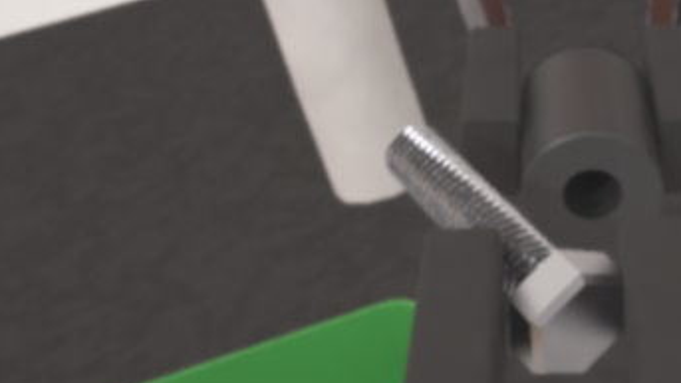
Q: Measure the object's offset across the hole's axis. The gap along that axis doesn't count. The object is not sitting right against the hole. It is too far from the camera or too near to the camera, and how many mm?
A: Too near to the camera, by 8 mm.
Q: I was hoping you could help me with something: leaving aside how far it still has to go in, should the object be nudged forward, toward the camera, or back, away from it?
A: back
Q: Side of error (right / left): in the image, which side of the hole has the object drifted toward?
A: Left
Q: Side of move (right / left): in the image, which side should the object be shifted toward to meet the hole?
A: Right
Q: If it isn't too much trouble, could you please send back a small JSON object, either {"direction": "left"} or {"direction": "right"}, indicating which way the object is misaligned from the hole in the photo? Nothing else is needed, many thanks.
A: {"direction": "left"}
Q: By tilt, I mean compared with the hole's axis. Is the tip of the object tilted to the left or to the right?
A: The tip is tilted to the left.
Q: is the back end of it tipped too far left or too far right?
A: right
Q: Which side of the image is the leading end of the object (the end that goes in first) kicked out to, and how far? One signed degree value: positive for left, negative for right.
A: 33°
